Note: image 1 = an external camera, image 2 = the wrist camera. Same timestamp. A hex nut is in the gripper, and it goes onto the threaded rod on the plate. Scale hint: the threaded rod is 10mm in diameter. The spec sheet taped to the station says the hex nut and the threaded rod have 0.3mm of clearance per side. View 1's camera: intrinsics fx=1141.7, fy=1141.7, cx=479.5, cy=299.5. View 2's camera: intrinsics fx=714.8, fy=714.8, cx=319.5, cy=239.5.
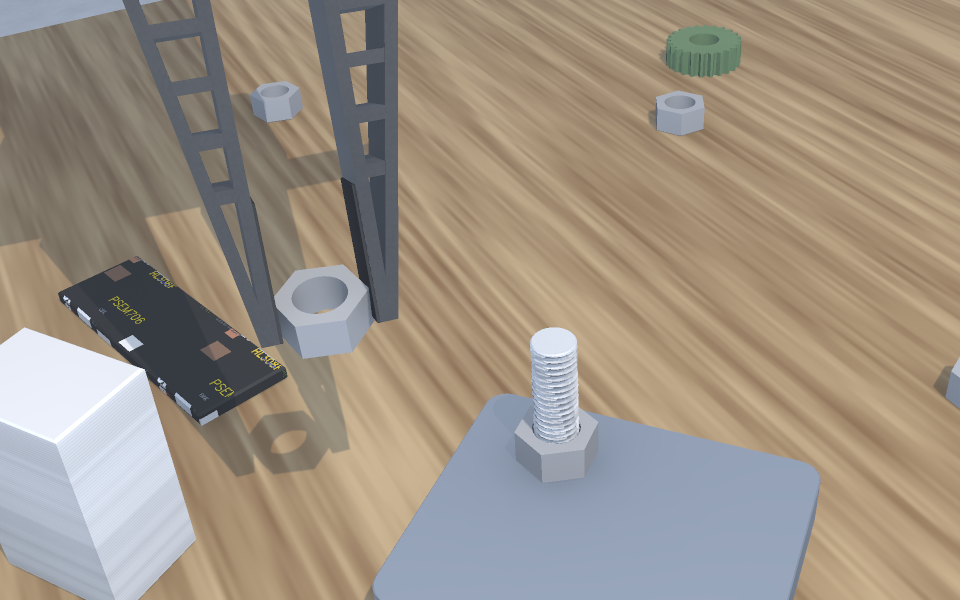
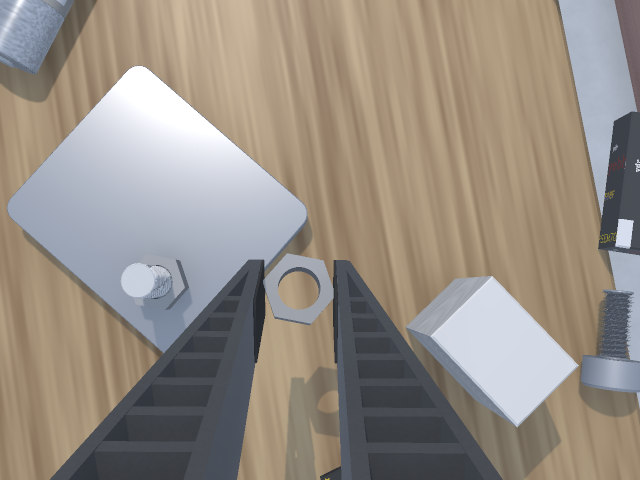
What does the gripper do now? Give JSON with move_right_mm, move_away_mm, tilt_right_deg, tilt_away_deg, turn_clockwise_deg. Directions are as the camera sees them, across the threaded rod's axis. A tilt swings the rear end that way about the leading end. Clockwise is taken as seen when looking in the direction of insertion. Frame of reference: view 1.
{"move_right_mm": 44.4, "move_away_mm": 6.7, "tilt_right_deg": 1, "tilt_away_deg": 6, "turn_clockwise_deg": 0}
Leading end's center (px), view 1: (327, 327)
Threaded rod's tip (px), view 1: (553, 340)
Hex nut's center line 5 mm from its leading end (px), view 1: (322, 308)
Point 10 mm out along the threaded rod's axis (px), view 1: (552, 301)
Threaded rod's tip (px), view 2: (137, 280)
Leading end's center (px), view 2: (298, 291)
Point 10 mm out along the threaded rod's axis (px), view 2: (128, 280)
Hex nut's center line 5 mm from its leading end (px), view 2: (298, 289)
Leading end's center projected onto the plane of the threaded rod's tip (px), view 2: (298, 291)
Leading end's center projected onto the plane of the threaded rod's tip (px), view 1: (337, 384)

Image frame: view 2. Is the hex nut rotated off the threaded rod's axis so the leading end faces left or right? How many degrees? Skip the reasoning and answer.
Left, 2°
